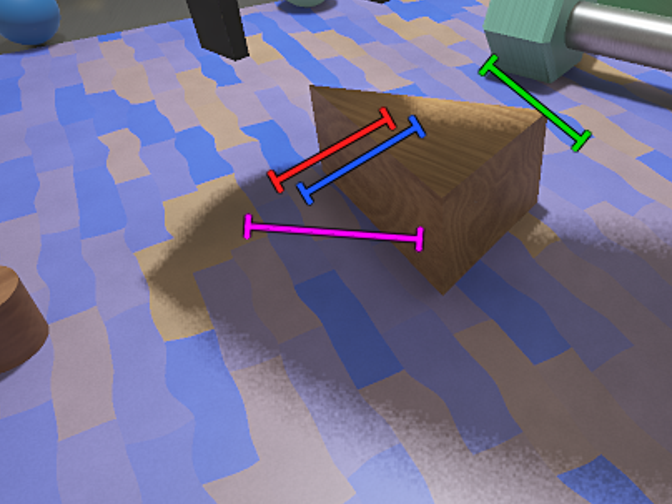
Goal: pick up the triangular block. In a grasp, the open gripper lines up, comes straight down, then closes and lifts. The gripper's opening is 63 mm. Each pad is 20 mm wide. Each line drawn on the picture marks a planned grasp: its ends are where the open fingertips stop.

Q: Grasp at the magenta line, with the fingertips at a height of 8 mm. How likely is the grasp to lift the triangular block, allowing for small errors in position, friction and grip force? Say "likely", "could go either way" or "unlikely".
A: unlikely
